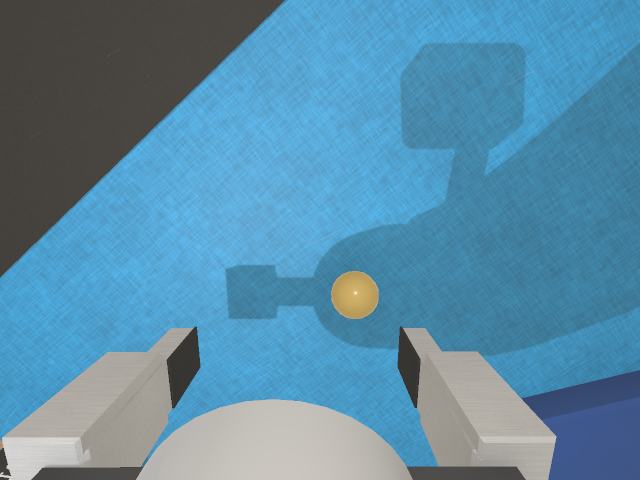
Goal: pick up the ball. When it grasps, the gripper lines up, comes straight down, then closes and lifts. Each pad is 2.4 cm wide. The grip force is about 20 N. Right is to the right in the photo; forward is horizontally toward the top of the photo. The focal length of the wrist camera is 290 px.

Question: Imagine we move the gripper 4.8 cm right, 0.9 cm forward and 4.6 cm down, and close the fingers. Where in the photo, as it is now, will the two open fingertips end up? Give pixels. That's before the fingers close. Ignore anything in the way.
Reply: (295, 297) and (451, 297)

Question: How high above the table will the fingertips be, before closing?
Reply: 1.9 cm

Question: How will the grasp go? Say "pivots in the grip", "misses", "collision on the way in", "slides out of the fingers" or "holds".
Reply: holds
